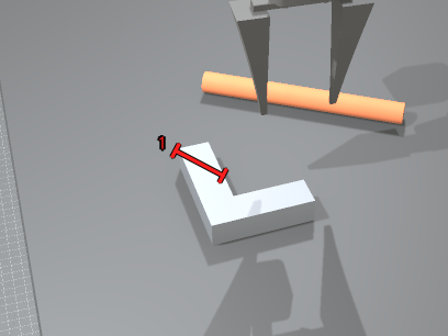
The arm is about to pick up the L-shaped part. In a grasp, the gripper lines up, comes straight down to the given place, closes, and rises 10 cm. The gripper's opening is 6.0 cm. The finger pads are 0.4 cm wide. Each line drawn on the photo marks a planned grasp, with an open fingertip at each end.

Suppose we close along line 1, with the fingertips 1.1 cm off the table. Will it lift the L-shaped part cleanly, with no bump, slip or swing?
No.
